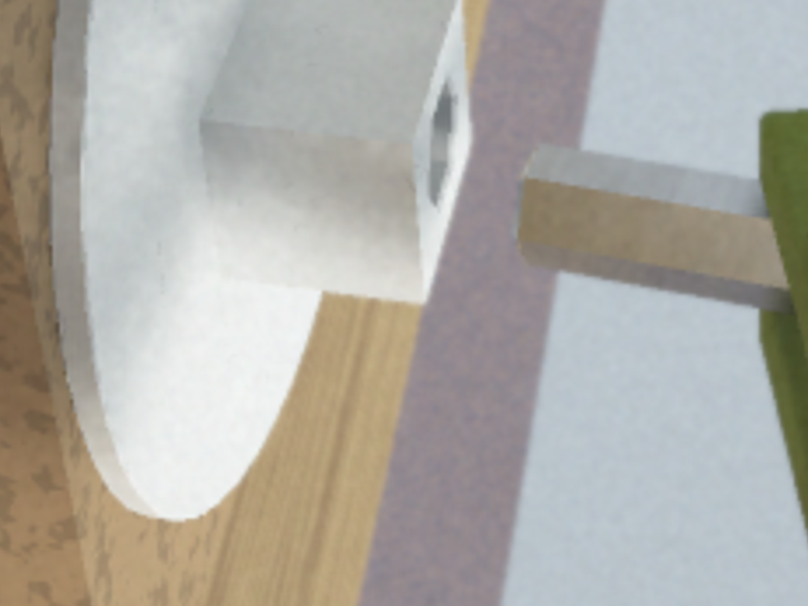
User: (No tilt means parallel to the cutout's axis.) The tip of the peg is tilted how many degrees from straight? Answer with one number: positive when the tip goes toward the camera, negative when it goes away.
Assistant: -6°
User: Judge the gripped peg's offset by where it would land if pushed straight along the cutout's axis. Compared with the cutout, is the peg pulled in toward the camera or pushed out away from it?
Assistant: Pulled in
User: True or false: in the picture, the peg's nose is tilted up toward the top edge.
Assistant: True
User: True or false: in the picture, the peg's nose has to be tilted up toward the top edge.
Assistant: False
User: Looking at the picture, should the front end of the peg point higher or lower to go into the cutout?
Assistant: lower
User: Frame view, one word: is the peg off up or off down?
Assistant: down
